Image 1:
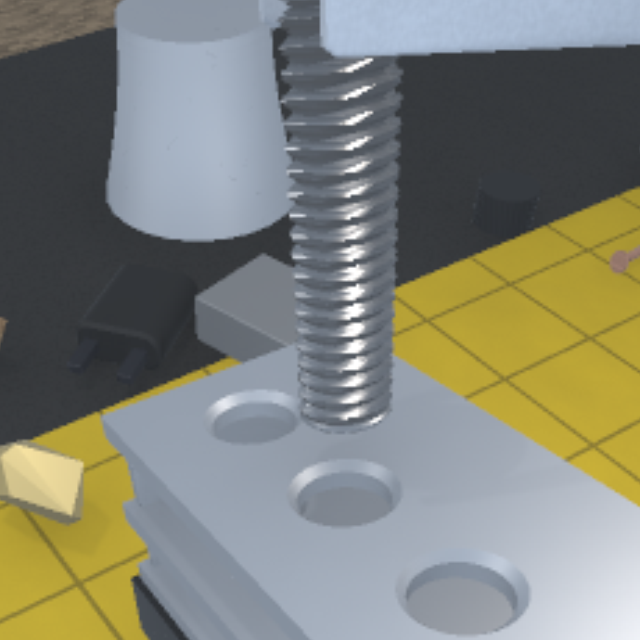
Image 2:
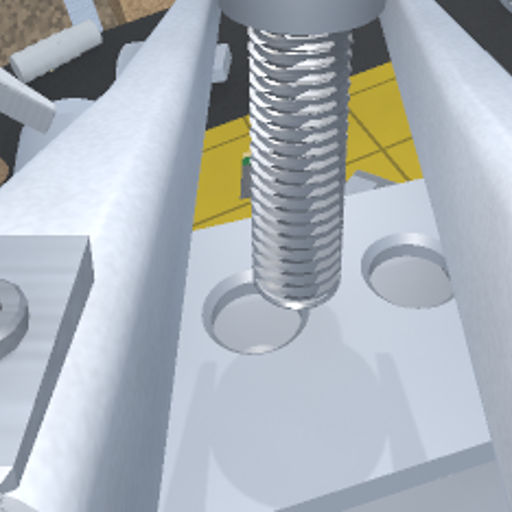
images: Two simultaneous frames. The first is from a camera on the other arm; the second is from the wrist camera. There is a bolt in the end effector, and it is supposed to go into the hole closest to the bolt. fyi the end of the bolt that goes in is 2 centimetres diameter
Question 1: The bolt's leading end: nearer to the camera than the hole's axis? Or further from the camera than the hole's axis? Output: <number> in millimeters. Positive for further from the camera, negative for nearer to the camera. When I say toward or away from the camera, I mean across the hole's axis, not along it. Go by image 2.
-4.0
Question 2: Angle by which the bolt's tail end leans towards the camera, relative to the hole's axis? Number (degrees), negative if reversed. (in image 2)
0
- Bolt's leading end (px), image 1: (345, 412)
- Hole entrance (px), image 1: (344, 491)
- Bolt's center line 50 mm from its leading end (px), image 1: (342, 119)
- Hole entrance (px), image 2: (255, 308)
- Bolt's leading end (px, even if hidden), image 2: (296, 277)
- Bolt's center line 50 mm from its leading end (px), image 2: (299, 79)
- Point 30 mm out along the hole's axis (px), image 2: (246, 205)
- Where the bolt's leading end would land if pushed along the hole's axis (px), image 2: (298, 319)
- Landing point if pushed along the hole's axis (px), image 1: (345, 464)
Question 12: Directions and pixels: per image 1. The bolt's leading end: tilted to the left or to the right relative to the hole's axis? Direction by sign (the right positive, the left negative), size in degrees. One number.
1
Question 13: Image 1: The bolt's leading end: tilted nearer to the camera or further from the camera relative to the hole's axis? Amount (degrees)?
Nearer, 3°
